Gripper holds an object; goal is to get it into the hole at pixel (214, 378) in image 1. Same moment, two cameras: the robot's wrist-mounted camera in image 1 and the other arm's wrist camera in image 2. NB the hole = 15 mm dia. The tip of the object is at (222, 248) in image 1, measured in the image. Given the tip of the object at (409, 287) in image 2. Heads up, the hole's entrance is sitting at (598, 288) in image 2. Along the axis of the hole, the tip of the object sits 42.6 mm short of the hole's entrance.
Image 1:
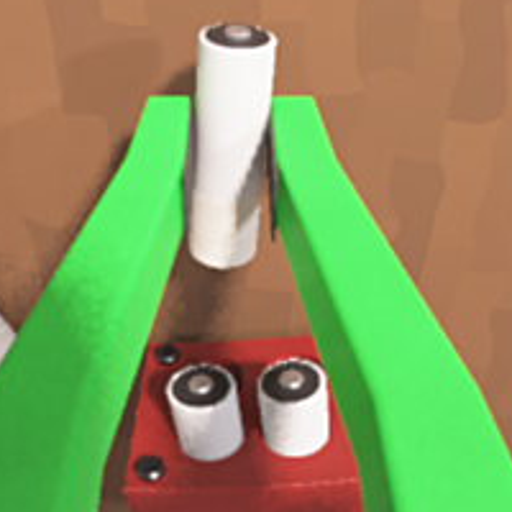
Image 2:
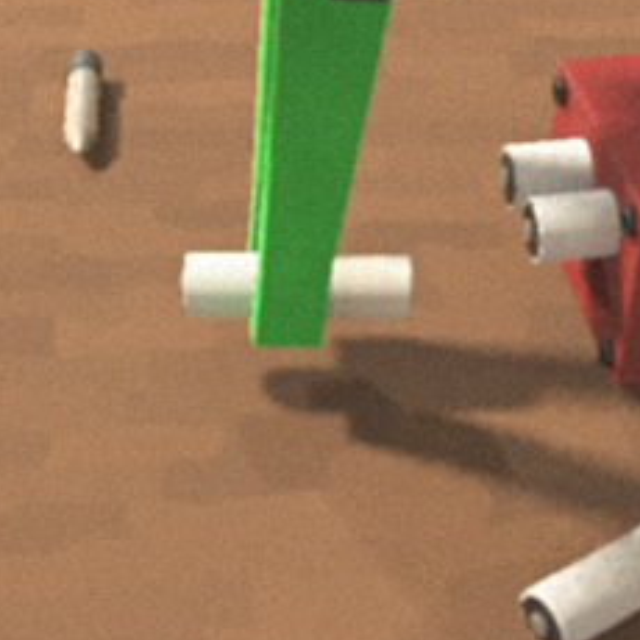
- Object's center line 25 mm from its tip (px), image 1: (229, 150)
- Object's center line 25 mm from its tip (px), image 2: (298, 287)
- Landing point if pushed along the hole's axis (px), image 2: (589, 266)
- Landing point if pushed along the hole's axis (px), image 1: (241, 379)

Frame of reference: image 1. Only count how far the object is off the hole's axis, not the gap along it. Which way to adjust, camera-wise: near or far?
Far.

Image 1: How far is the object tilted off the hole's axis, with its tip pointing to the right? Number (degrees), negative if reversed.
-9

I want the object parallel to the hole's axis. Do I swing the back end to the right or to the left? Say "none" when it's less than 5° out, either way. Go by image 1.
Left

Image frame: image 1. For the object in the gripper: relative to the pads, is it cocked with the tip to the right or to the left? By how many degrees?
Left, 3°

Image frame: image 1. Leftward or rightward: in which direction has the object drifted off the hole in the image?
Rightward

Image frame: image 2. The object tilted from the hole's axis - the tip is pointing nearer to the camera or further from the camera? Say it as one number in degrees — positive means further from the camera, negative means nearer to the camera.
-7

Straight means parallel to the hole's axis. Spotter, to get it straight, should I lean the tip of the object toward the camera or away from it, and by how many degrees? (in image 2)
Away from the camera, 7°
